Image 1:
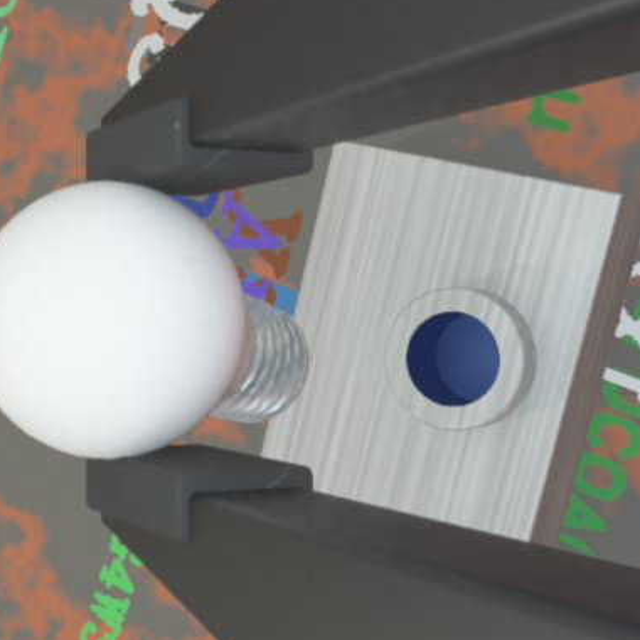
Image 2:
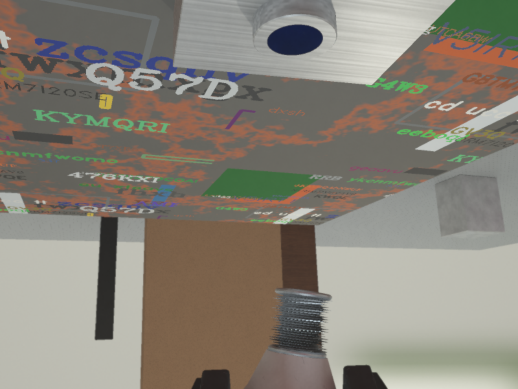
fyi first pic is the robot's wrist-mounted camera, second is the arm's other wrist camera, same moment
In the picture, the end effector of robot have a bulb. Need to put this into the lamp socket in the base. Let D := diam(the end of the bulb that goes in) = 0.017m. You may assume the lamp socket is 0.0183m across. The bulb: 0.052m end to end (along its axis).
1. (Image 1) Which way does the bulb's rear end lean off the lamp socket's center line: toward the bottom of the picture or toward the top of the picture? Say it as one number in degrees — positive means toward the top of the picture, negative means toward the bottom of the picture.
9
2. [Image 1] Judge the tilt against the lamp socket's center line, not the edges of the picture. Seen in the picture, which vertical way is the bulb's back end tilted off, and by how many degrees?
Up, 9°
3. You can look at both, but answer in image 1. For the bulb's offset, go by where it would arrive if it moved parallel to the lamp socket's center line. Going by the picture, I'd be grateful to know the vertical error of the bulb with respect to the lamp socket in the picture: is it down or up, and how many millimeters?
Up, 1 mm
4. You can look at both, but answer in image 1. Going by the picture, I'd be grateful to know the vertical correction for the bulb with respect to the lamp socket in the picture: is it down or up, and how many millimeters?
Down, 1 mm
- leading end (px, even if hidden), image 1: (256, 363)
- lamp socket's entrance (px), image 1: (452, 359)
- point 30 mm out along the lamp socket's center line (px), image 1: (392, 363)
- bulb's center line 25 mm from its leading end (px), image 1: (160, 335)
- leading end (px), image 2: (303, 291)
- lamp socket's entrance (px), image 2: (294, 40)
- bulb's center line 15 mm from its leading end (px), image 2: (297, 346)
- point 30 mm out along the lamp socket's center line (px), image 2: (299, 126)
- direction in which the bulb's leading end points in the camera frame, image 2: [0.13, -0.96, 0.23]
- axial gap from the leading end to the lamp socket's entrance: 80 mm
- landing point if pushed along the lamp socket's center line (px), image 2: (290, 41)
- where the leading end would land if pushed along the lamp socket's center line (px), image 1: (451, 351)
